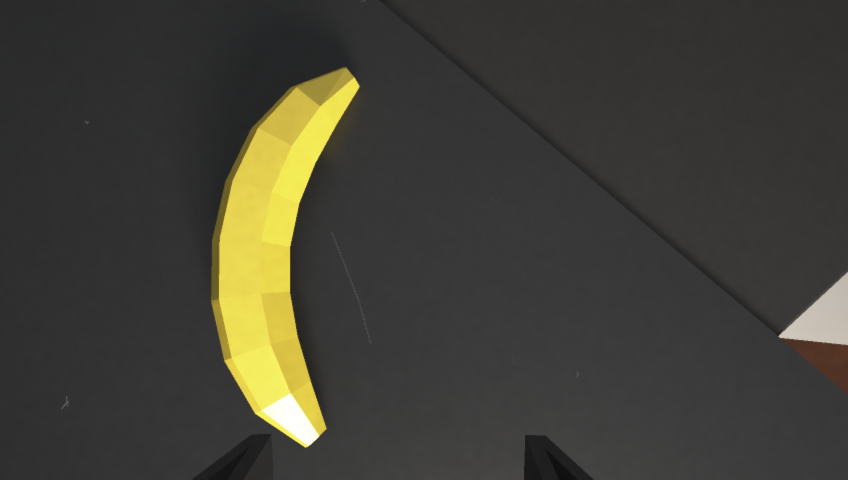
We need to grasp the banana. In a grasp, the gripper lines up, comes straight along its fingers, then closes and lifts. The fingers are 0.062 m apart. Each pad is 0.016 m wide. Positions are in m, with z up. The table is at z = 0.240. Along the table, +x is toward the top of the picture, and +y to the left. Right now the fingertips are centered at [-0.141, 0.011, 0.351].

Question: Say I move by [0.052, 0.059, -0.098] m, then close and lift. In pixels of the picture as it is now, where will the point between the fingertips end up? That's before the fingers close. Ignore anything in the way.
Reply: [270, 273]

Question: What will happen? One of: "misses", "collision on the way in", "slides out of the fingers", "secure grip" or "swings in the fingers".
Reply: secure grip

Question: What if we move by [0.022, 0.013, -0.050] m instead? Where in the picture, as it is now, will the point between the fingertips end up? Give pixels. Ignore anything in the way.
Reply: [366, 356]

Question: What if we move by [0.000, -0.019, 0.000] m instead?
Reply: [477, 465]
